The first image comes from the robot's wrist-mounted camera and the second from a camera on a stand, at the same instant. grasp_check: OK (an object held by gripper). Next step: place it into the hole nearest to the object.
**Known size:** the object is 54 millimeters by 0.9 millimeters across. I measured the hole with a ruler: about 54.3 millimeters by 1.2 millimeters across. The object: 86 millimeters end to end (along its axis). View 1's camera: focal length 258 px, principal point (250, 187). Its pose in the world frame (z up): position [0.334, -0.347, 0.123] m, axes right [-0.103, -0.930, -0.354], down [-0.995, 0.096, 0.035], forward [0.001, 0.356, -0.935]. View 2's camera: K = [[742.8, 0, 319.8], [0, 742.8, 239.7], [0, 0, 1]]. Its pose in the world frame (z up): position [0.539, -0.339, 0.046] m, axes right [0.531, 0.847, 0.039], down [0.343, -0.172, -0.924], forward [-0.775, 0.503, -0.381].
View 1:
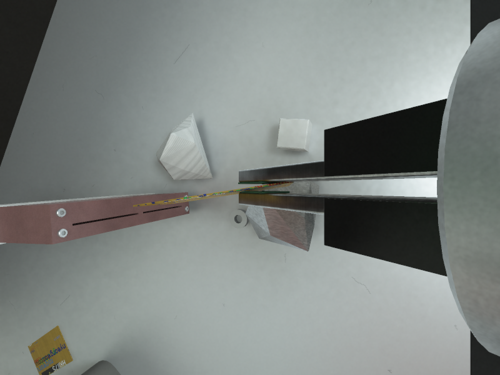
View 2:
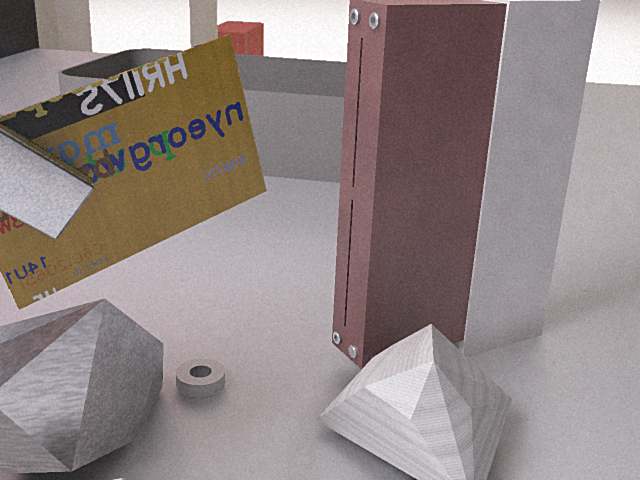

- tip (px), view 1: (156, 204)
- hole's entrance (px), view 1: (110, 218)
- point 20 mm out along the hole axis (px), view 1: (131, 217)
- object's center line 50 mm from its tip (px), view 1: (232, 192)
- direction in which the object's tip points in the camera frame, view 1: [-0.98, 0.15, 0.10]
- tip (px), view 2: (249, 116)
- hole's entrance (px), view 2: (357, 115)
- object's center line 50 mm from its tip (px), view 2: (104, 178)
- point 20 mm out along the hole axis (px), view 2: (308, 119)
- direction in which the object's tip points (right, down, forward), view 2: [0.80, -0.43, 0.42]
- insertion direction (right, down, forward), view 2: [0.87, -0.16, 0.47]
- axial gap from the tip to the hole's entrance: 46.9 mm
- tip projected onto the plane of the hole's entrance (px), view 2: (372, 106)
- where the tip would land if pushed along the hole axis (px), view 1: (102, 206)
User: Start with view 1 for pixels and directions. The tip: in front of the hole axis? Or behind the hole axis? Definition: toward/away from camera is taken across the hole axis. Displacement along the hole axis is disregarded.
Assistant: in front
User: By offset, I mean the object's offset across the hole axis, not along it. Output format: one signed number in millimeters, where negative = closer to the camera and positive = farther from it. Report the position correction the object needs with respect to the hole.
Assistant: 6.1
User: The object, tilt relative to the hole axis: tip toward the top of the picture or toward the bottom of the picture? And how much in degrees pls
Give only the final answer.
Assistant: down, 6°
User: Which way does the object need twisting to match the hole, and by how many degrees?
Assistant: Counterclockwise, 2°
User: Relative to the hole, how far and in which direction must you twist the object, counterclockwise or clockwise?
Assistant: Twist it 2° counterclockwise.
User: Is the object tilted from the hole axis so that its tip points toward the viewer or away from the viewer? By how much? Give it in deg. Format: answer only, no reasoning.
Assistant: toward, 15°
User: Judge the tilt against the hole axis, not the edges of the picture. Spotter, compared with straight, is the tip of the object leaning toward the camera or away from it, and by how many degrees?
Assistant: Toward the camera, 15°
